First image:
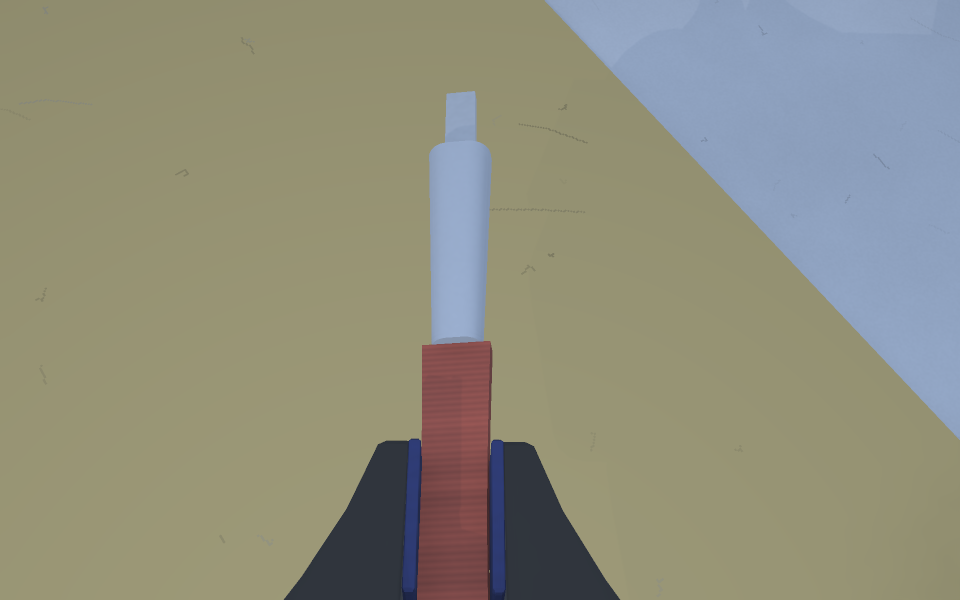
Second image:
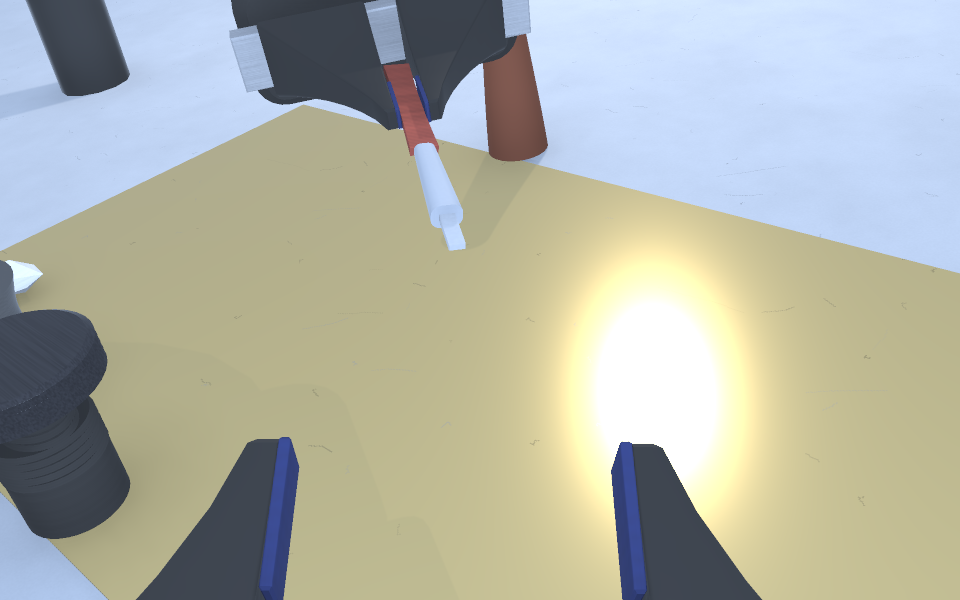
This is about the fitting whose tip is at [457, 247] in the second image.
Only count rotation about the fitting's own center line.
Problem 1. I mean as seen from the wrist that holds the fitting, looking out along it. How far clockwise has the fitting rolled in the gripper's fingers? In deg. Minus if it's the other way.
-8
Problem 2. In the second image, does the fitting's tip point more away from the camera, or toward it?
toward
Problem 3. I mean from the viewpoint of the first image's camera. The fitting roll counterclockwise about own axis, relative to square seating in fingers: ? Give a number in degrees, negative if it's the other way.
8
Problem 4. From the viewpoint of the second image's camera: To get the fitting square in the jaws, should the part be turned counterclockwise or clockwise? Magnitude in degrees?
counterclockwise, 8 degrees
